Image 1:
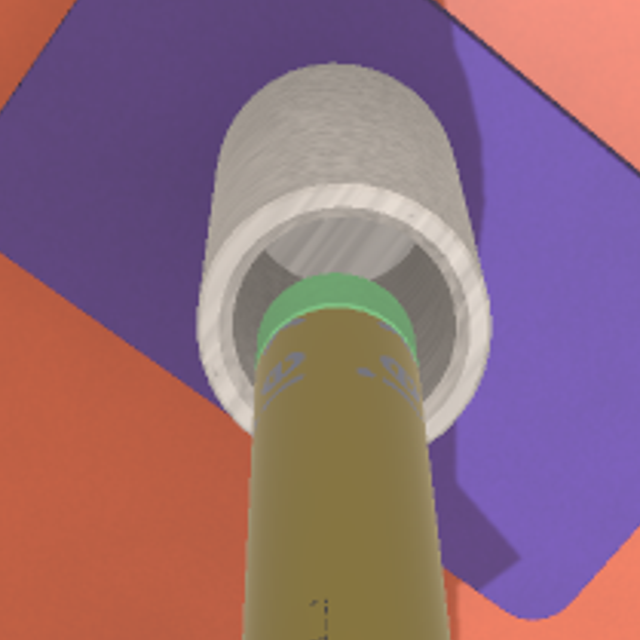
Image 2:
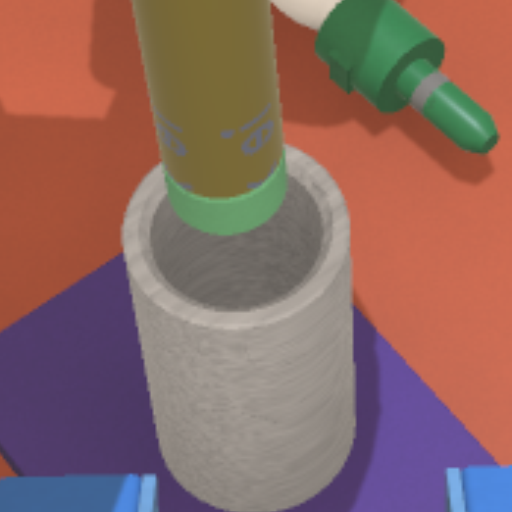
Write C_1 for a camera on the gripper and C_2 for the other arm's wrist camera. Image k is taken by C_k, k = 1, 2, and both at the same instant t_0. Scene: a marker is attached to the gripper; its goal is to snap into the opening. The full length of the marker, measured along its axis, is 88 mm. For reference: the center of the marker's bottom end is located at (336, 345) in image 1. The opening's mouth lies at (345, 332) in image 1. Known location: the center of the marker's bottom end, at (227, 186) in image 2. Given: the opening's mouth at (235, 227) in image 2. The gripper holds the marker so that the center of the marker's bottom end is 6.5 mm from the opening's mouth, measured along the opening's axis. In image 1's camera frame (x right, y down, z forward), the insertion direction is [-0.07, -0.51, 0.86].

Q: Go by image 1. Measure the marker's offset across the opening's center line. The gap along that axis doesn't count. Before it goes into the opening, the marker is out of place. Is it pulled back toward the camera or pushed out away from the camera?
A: Pulled back
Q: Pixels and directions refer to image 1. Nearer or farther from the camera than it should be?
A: nearer
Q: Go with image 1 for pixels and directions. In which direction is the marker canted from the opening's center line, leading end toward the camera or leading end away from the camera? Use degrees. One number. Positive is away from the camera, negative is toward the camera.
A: -3
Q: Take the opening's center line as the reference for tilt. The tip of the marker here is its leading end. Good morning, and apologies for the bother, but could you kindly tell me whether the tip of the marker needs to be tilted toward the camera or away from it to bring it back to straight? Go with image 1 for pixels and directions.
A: Away
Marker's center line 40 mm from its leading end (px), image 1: (343, 566)
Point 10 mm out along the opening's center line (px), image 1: (347, 371)
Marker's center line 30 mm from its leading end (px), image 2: (205, 32)
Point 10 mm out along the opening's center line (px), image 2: (230, 178)
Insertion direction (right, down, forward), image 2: [0.02, 0.57, 0.82]
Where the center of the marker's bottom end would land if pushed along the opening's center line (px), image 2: (231, 218)
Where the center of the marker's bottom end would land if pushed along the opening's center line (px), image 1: (335, 320)
